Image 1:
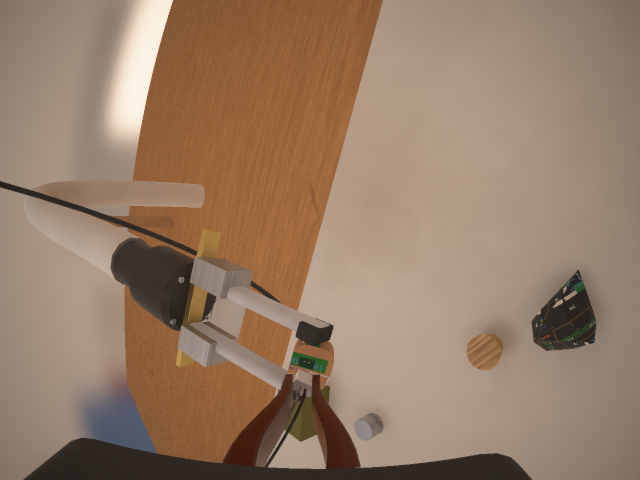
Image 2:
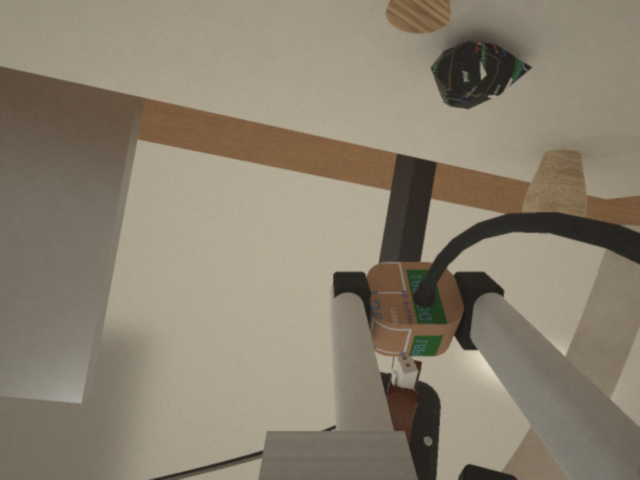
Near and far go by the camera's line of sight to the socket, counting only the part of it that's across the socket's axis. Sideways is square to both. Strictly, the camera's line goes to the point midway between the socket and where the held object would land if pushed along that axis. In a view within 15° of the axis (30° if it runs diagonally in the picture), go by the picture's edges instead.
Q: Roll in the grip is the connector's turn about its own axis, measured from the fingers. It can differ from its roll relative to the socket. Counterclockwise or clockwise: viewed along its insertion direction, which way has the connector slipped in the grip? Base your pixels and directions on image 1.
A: It has slipped clockwise in the grip.

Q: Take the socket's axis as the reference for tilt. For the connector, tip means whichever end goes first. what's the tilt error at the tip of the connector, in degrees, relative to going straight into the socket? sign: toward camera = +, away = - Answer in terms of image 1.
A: -3.0°

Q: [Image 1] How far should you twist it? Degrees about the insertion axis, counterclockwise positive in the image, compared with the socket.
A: +12.8

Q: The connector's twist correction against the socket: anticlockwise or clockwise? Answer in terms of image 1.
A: The twist correction is anticlockwise.
